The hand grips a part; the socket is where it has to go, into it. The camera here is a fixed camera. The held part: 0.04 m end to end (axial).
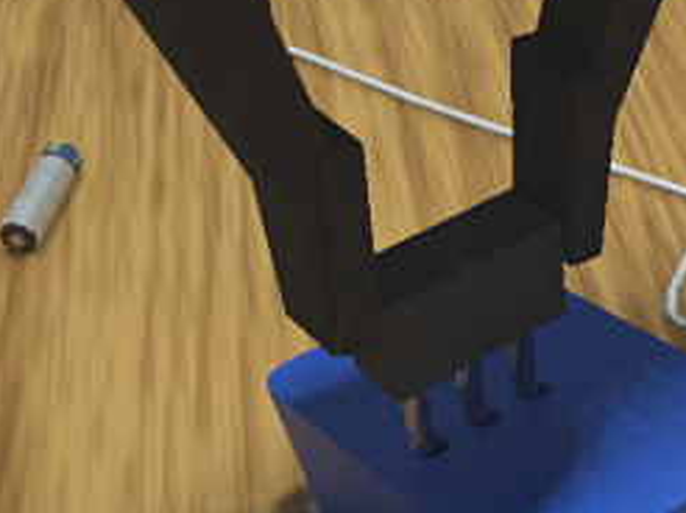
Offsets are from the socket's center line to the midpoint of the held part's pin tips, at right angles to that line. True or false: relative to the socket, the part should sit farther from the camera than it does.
True
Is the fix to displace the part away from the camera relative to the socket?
Yes
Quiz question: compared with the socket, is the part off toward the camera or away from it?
Toward it
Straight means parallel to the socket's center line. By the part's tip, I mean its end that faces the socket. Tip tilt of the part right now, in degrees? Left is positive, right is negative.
+6°
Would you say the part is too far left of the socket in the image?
Yes
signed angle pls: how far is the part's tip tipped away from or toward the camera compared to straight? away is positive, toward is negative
+12°
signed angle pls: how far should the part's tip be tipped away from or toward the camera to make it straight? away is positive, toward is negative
-12°
